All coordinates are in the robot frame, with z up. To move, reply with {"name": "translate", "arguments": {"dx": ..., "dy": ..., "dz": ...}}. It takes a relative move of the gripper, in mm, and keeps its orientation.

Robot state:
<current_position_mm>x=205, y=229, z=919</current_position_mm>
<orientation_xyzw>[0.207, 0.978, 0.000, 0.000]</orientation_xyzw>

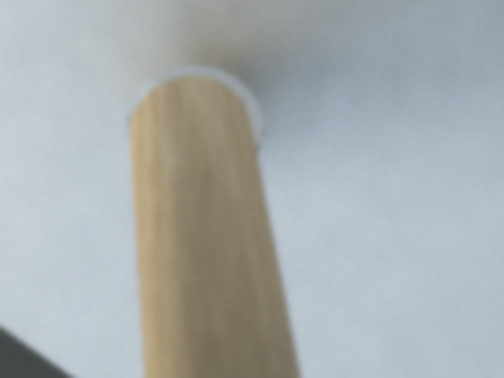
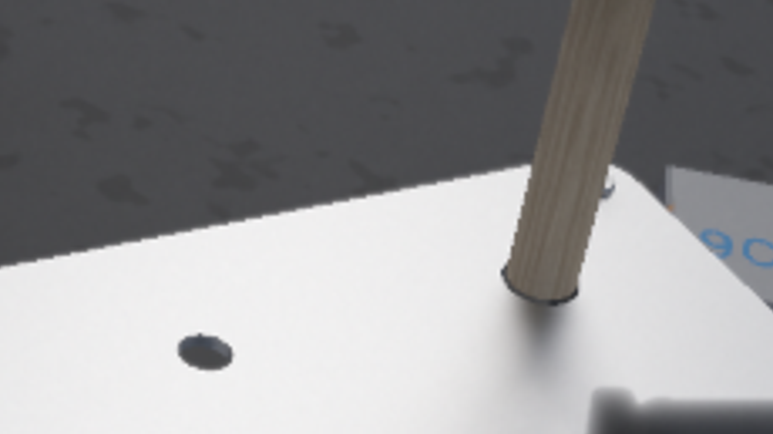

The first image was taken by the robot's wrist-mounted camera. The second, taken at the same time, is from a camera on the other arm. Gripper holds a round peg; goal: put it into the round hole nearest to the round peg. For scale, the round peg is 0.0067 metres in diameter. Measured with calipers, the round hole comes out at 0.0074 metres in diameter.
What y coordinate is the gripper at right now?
229

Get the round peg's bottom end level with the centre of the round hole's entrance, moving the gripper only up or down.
{"name": "translate", "arguments": {"dx": 0, "dy": 0, "dz": 0}}

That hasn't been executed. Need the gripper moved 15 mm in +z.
{"name": "translate", "arguments": {"dx": 0, "dy": 0, "dz": 15}}
